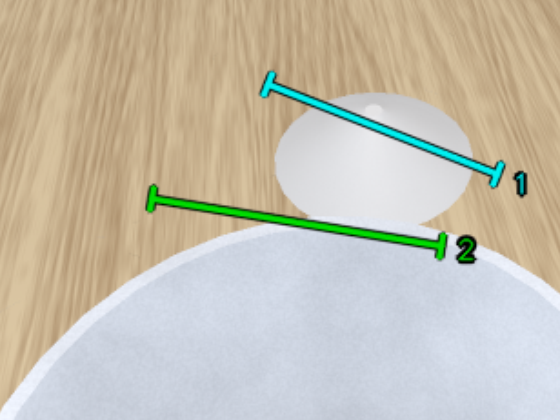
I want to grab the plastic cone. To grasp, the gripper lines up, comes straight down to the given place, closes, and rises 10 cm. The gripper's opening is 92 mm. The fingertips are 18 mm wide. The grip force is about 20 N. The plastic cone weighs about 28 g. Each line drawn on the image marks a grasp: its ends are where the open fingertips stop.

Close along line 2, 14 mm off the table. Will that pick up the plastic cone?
No
